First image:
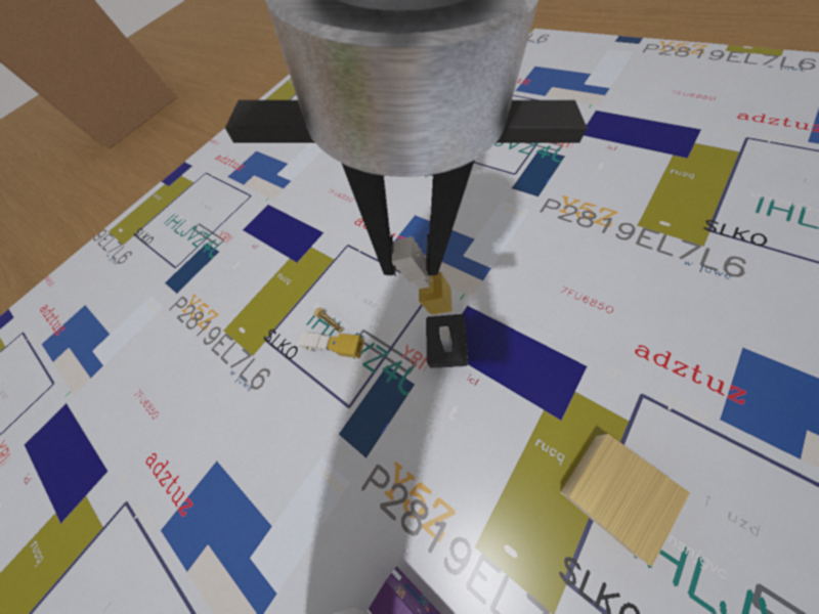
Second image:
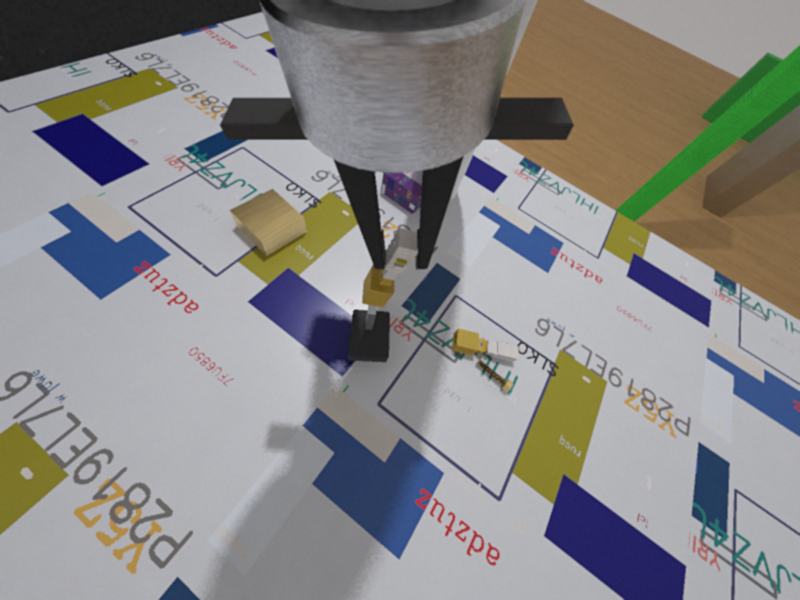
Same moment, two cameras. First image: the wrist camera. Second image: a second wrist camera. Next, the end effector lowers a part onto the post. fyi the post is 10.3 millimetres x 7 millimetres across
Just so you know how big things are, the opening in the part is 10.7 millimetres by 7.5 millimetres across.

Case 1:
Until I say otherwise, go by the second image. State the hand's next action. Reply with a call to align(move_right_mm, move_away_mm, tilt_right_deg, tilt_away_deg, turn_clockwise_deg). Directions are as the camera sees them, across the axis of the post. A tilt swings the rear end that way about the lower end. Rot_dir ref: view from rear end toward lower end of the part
align(1.3, 8.0, -11, -2, 0)
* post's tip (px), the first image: [444, 332]
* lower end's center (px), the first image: [440, 300]
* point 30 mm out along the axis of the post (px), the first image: [439, 317]
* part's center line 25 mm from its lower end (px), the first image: [428, 284]
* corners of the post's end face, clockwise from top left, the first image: [439, 326], [448, 326], [448, 338], [440, 338]
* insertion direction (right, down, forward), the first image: [0.19, 0.45, 0.87]
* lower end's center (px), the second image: [373, 294]
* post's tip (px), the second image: [372, 308]
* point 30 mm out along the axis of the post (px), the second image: [375, 292]
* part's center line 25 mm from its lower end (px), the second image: [384, 276]
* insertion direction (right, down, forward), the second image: [-0.19, 0.47, 0.86]
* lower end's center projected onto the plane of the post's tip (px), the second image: [368, 316]
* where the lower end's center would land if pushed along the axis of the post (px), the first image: [446, 323]

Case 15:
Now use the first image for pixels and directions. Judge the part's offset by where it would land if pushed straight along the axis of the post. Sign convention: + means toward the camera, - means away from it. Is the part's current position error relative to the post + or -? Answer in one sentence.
The error is -.

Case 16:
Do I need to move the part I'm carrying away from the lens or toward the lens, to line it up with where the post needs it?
I need to move it toward the lens.
